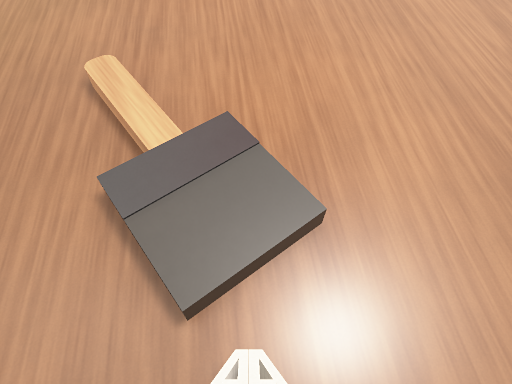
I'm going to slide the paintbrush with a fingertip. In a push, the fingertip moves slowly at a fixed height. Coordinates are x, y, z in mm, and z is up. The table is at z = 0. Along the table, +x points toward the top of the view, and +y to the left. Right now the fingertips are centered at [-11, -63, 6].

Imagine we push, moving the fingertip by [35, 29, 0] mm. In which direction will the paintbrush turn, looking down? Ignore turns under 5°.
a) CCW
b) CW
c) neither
b
